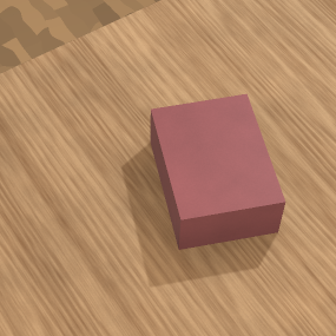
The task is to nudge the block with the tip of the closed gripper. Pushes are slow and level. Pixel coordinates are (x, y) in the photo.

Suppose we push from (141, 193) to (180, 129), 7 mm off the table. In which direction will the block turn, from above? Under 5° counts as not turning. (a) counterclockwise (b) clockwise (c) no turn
b
